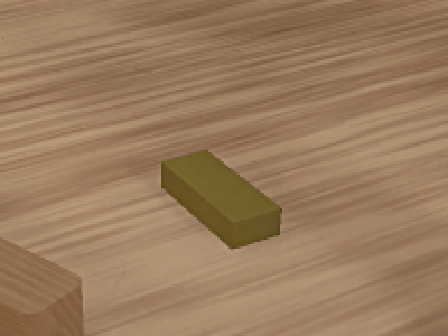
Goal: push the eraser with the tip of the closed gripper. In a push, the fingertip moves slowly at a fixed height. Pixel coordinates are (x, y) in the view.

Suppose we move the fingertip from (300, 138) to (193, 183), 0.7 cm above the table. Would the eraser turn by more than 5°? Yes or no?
Yes

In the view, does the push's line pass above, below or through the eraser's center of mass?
Above it

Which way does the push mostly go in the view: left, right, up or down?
left
